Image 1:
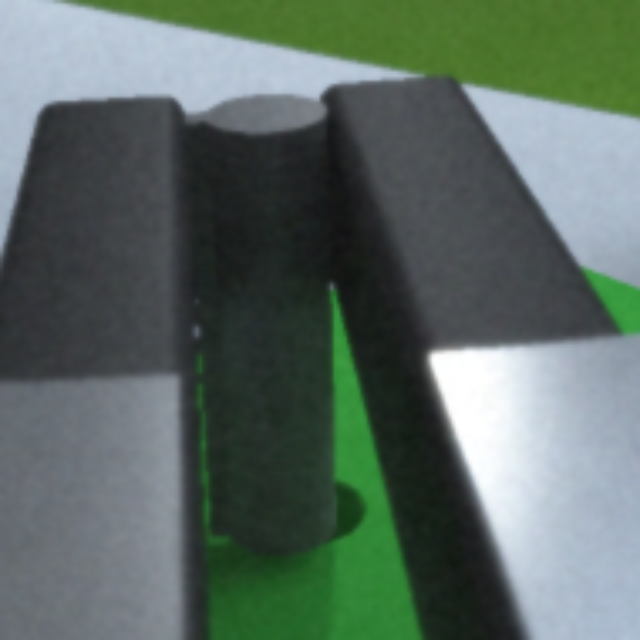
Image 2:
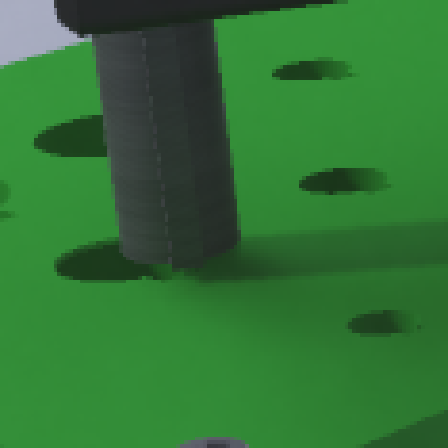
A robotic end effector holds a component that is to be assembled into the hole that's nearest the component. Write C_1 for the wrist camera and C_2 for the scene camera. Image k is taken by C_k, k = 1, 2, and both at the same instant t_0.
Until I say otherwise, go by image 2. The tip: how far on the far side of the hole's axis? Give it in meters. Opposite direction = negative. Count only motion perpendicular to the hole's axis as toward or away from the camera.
-0.0023
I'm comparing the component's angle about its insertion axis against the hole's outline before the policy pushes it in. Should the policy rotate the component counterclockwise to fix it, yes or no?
Yes.
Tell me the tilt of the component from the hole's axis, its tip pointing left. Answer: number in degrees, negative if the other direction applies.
-1
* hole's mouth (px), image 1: (303, 508)
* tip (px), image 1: (281, 524)
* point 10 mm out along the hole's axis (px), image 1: (305, 423)
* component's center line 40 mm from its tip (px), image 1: (266, 132)
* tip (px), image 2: (181, 243)
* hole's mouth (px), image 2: (125, 258)
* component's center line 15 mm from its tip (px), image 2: (159, 75)
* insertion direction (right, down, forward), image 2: [0.08, 0.93, 0.36]
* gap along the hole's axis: 0.0015 m
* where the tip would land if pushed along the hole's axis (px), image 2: (183, 260)
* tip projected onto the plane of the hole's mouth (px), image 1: (281, 537)
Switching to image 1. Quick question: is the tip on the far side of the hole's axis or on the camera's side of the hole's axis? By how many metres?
camera's side, 0.0050 m
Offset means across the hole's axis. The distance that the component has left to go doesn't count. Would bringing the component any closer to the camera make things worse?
Yes
